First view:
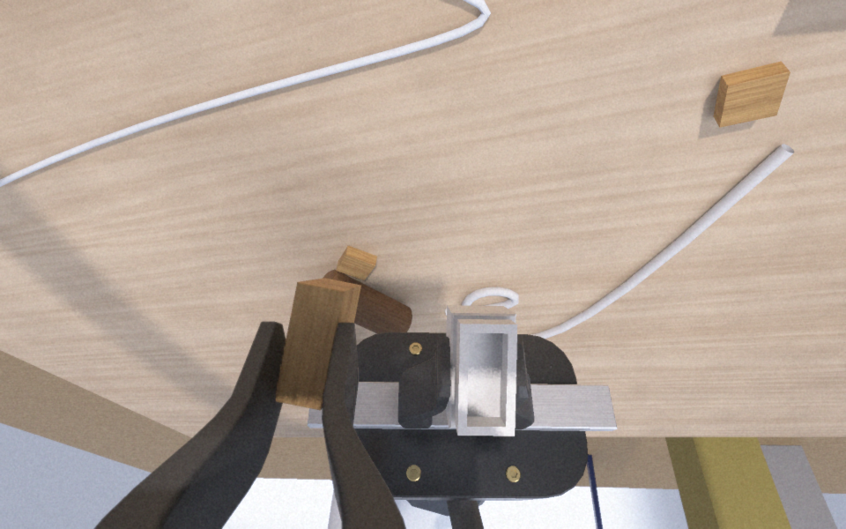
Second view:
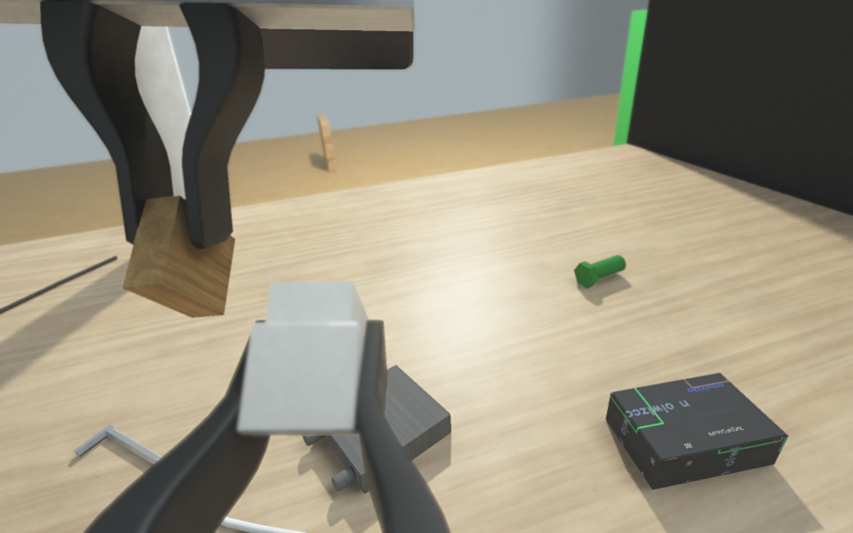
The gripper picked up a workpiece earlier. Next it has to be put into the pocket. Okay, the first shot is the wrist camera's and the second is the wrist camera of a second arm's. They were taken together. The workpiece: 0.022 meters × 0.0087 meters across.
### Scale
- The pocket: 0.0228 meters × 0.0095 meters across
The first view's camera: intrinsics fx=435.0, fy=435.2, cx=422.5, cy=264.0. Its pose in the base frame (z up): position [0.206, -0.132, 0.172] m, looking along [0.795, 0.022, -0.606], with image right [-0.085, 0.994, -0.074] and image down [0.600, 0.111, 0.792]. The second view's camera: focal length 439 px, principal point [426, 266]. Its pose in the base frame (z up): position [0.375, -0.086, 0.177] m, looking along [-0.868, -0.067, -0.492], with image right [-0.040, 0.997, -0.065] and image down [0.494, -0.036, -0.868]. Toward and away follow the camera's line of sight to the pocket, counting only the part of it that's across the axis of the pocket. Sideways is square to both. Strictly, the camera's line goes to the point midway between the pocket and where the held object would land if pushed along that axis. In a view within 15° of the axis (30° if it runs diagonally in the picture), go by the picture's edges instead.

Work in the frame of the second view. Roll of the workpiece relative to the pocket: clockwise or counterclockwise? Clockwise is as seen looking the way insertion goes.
Clockwise
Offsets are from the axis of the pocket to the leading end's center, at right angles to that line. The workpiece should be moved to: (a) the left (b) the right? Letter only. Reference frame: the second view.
b
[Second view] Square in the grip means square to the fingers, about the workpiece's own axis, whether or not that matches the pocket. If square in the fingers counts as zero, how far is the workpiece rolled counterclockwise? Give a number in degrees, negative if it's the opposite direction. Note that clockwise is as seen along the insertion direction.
-10
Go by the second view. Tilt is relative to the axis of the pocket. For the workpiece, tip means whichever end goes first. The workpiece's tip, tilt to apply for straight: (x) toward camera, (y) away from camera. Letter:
y
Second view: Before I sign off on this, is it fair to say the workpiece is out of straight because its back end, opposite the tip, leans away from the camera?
Yes
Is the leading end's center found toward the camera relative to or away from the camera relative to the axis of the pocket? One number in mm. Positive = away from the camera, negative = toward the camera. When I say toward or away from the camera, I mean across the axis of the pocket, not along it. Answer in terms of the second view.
25.3
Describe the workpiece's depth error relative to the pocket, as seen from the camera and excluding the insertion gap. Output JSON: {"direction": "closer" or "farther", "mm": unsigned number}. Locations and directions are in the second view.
{"direction": "farther", "mm": 25.3}
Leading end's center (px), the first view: [333, 328]
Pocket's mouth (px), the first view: [487, 380]
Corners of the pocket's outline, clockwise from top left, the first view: [469, 332], [508, 333], [505, 426], [467, 426]
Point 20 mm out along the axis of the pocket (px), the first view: [504, 410]
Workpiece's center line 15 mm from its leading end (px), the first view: [317, 340]
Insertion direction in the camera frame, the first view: [-0.02, -0.03, 1.00]
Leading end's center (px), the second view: [178, 303]
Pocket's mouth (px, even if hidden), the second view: [327, 304]
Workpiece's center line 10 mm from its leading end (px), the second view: [185, 262]
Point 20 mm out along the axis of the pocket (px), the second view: [334, 214]
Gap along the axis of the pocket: 4.2 mm
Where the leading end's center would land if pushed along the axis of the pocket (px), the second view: [174, 321]
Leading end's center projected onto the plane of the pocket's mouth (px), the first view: [336, 325]
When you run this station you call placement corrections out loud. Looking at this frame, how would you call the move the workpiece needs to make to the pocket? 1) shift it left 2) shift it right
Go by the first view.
2
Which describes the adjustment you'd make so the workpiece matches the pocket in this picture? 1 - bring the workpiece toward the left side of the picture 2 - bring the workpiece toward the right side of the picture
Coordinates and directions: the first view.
2
